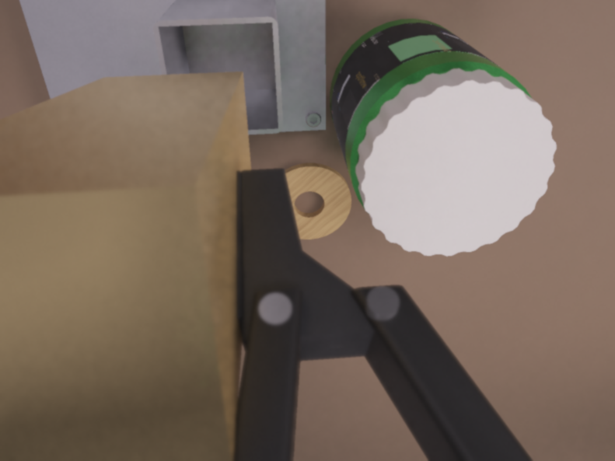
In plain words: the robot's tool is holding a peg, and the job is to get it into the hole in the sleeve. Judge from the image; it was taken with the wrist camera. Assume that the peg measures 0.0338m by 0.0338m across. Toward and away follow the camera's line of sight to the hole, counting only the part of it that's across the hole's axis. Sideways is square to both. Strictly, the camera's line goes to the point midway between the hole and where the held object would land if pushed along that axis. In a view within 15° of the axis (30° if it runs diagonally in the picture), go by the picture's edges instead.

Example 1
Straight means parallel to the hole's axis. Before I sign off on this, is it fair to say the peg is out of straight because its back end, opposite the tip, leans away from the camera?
No
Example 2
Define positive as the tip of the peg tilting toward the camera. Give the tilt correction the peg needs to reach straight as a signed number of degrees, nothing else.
9
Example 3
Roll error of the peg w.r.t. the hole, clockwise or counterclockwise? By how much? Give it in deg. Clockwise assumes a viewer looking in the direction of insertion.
0 deg
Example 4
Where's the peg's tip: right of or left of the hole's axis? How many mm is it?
left, 5.8 mm
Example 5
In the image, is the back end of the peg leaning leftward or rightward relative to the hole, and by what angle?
Leftward, 4°
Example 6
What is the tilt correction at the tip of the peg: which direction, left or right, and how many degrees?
Left, 4°
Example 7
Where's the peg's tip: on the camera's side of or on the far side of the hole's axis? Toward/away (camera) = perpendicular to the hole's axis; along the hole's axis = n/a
far side
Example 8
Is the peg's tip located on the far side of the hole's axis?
yes
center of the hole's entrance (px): (222, 80)
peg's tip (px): (183, 141)
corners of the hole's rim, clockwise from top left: (158, 26), (272, 22), (278, 128), (177, 133)
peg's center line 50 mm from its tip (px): (137, 213)
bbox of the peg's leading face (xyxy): [104, 71, 253, 206]
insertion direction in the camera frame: [-0.08, -0.55, 0.83]
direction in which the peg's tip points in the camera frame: [-0.08, -0.40, 0.91]
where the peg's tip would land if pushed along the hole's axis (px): (199, 93)
